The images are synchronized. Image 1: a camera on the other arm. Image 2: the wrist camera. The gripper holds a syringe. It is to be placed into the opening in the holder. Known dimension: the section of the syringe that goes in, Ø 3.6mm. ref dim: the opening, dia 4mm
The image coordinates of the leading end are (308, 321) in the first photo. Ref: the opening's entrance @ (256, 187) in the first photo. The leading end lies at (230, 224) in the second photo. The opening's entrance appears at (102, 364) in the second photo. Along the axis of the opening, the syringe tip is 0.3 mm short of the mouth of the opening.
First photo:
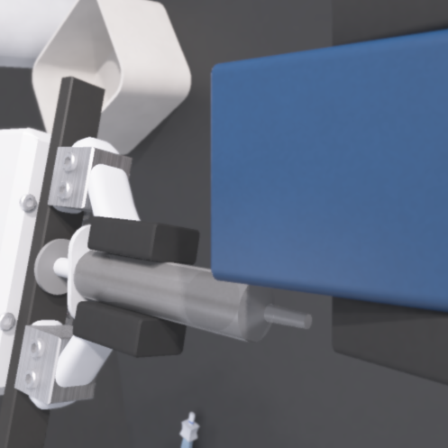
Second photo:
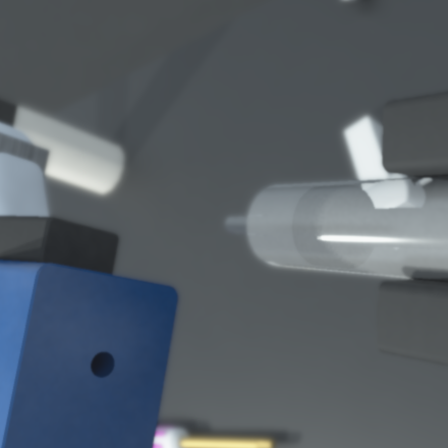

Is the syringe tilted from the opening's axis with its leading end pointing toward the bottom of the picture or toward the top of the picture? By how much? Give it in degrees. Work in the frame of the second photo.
1.8° up

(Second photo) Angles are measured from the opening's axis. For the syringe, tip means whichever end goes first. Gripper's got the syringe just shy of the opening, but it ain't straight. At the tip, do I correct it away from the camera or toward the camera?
Away

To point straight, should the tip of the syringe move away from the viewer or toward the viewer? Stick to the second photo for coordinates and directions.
away

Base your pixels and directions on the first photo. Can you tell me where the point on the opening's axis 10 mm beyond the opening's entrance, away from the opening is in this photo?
(208, 186)

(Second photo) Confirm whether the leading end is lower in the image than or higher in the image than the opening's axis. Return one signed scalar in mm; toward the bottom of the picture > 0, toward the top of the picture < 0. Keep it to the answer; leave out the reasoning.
-25.3

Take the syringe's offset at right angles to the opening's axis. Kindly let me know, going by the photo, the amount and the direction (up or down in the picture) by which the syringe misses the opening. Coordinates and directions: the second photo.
Up, 25.3 mm

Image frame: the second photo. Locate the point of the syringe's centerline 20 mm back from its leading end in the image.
(312, 226)

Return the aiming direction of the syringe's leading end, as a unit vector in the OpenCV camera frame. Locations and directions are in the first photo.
[0.76, 0.03, -0.65]

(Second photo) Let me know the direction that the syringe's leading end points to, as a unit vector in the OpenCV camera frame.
[-0.62, -0.02, 0.79]

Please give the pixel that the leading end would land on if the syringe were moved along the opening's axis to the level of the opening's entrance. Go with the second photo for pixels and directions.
(230, 224)

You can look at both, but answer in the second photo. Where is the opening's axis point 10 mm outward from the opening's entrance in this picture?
(131, 375)

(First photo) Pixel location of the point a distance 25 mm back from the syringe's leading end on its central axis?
(210, 300)

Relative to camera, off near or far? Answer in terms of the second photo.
Far

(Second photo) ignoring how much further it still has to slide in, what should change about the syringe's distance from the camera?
make it closer

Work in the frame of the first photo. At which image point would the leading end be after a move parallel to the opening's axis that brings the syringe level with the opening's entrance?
(309, 321)

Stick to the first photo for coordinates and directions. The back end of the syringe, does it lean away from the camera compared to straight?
Yes

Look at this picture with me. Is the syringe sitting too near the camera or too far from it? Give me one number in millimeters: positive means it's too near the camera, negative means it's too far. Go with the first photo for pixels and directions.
-23.6 mm
